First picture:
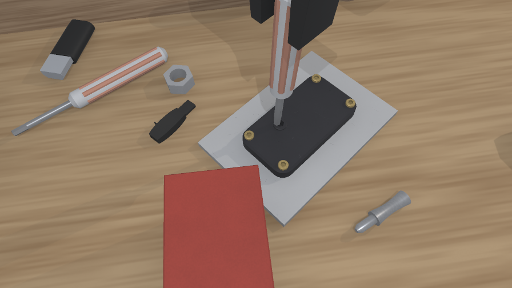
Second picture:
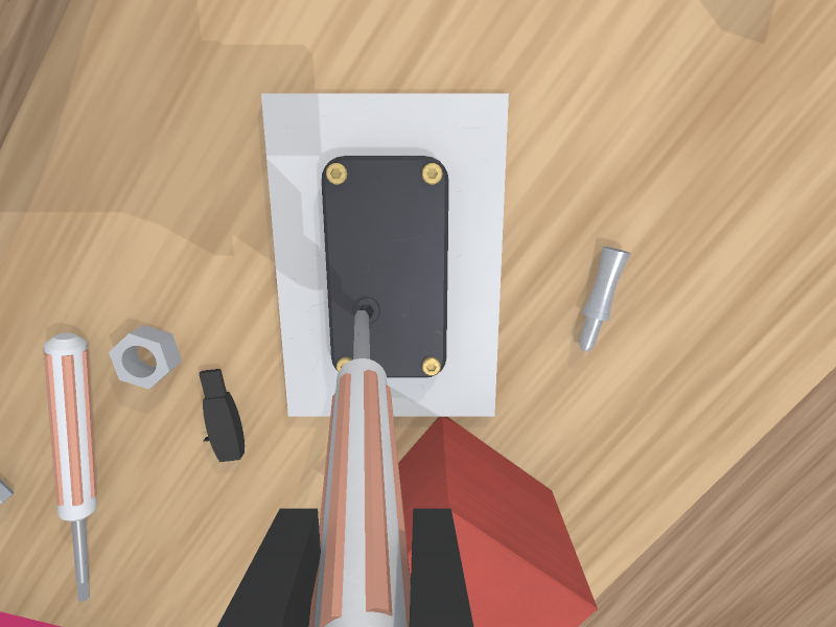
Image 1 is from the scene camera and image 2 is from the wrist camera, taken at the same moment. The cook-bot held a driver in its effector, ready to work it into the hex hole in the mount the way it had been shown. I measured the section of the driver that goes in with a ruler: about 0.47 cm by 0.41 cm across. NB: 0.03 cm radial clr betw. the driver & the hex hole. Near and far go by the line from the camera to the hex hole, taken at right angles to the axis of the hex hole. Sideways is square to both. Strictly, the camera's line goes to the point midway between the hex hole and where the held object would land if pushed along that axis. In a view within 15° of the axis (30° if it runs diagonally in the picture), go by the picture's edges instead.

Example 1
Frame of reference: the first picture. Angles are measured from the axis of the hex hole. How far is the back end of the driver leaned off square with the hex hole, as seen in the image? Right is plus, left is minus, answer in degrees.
2°
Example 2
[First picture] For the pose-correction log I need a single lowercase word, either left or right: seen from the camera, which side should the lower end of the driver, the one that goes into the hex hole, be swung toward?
right
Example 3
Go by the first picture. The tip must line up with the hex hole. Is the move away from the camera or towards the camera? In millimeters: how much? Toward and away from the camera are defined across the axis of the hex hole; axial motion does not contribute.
0.1 mm towards
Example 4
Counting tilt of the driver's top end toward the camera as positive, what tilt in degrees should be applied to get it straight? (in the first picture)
-8°
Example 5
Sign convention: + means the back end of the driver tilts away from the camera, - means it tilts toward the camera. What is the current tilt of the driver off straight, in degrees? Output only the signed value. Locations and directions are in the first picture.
-8
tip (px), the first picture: x=276, y=122
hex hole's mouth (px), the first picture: x=280, y=123
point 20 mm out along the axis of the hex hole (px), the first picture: x=281, y=105
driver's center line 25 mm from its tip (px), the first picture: x=279, y=105
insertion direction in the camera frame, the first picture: [0.02, 0.49, 0.87]
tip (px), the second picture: x=361, y=315
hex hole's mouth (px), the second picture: x=366, y=311
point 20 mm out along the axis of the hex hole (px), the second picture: x=359, y=330
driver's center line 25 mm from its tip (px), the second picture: x=361, y=347
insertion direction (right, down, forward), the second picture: [0.00, -0.28, 0.96]
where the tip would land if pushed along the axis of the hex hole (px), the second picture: x=361, y=315
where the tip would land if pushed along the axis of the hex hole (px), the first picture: x=276, y=123
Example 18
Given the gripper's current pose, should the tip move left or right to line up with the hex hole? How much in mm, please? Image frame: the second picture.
1.0 mm right
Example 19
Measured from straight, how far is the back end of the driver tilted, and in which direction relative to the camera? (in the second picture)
2°, away from the camera
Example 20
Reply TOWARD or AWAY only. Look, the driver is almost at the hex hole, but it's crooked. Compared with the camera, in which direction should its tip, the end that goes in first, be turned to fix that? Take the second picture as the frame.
AWAY
